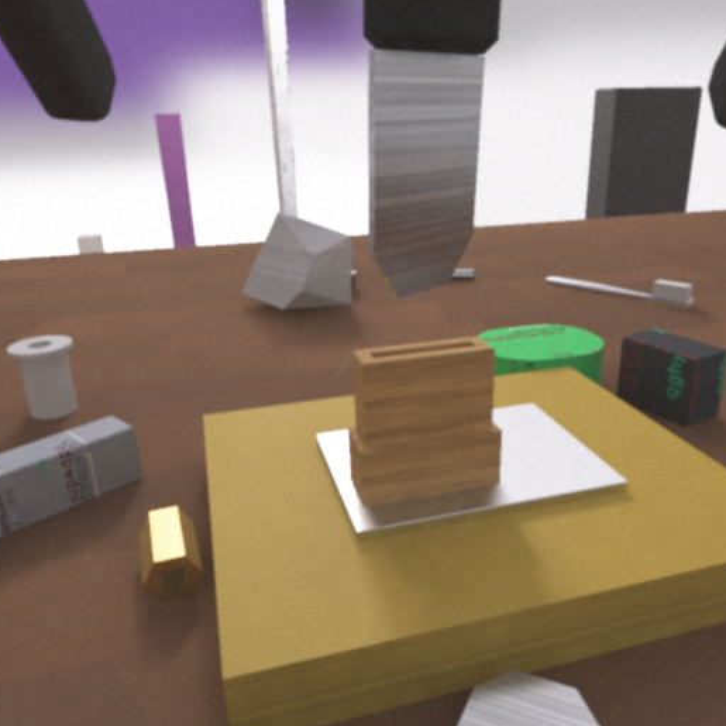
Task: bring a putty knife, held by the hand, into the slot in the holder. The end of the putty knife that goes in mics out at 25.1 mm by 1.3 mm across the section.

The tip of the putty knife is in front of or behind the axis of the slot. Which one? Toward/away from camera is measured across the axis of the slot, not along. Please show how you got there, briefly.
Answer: Lower end at (422, 290), slot at (423, 349)
Gap along the axis ≈ 29.3 mm
Pushed straight in, it lands at (423, 443)
Its miss has a component of 91.6 px toward the viewer
Scale that way ≈ 1.73 px/mm
Offset = 91.6 / 1.73 = 52.9 mm
Answer: In front
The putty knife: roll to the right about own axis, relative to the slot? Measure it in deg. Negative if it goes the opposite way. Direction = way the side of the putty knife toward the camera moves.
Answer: 30
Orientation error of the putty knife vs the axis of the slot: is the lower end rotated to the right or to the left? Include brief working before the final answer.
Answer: Lower end at (422, 290)
30 mm back along its center line: (429, 100)
If it were straight, that would be at (421, 100)
The difference has a component of 8.0 px to the right
At about 6.53 px/mm, that's 8.0 / 6.53 = 1.2 mm
Its upper end leans asin(1.2 / 30) = 2° that way, so its lower end points to the left
Answer: Left
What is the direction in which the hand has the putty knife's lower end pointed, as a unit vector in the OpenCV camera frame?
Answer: [-0.02, 0.92, 0.40]
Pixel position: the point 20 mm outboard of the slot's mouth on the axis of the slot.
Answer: (423, 273)
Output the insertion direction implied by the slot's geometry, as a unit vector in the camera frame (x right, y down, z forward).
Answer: [0.02, 0.93, 0.37]
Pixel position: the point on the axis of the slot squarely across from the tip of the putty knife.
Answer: (423, 235)
